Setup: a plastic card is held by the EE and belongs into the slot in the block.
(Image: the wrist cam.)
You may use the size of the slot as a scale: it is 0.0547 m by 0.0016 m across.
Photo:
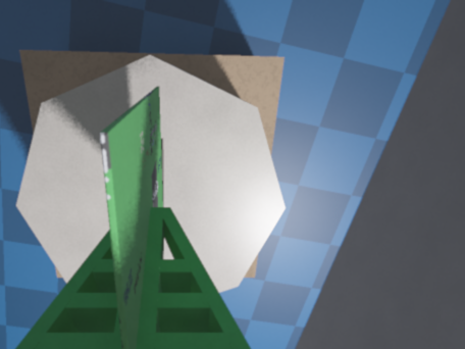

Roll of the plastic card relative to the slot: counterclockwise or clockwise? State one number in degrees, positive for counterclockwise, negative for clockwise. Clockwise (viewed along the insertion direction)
1
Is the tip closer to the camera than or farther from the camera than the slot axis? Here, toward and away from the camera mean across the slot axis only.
closer
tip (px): (160, 169)
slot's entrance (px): (161, 200)
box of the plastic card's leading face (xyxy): [156, 91, 163, 235]
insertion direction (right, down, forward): [-0.04, -0.46, 0.89]
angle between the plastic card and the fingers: 24°
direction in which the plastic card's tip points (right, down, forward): [0.00, -0.45, 0.89]
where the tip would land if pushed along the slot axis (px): (162, 151)
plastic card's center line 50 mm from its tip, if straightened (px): (155, 228)
